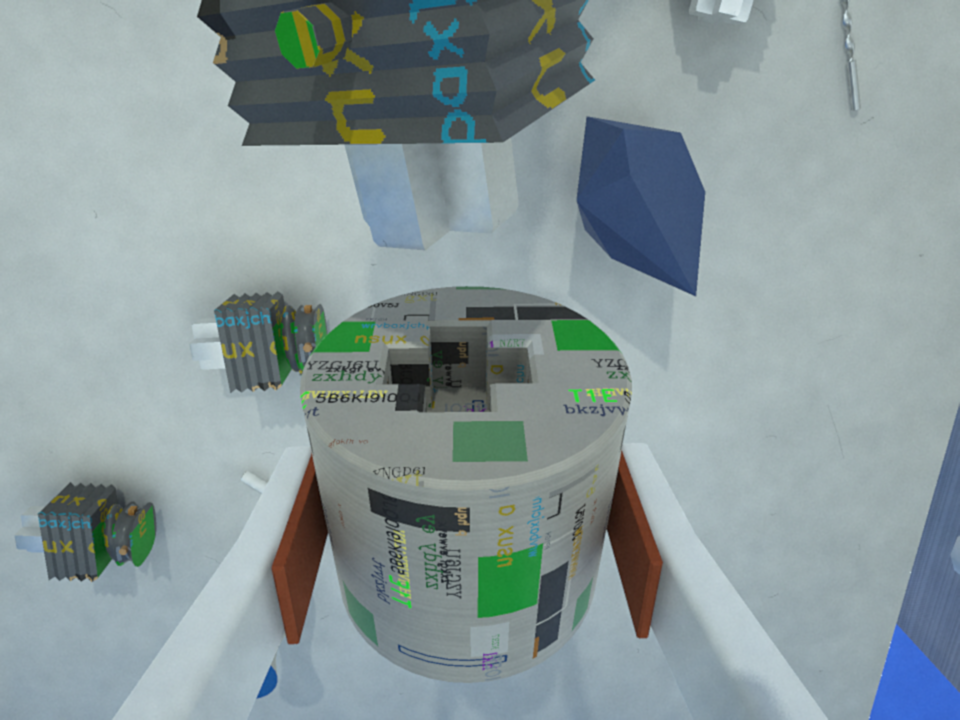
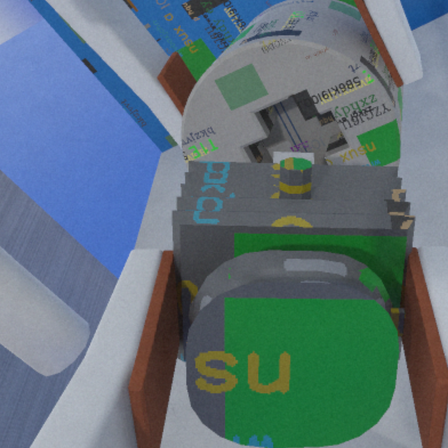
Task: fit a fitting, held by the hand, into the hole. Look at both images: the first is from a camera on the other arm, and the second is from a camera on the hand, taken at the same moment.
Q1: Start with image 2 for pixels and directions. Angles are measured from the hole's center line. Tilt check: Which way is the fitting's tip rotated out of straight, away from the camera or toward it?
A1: The tip is rotated 4° away from the camera.

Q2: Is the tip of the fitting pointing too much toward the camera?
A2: No

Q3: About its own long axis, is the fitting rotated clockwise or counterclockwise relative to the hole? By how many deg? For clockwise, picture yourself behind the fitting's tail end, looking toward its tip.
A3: 29° clockwise

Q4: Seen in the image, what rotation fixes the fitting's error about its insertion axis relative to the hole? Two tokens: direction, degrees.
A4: anticlockwise 29

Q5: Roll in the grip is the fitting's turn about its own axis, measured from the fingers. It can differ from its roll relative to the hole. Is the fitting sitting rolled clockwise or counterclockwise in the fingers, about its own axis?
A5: clockwise
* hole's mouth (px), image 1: (457,361)
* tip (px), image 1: (440,219)
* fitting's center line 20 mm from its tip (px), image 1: (417,96)
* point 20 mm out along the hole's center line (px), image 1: (456,269)
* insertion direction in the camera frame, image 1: [-0.01, 0.81, 0.59]
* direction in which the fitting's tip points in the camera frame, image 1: [0.15, 0.83, 0.54]
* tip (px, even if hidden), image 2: (292,197)
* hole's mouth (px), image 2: (295,148)
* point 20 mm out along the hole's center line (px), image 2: (283,178)
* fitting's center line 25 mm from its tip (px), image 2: (292,247)
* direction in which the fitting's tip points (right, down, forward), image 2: [-0.06, -0.39, 0.92]
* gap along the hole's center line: 2.8 cm
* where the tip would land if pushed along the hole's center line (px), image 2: (307,153)
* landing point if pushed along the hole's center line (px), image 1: (445,353)

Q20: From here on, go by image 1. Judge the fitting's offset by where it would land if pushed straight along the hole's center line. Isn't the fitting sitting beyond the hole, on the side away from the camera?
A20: Yes
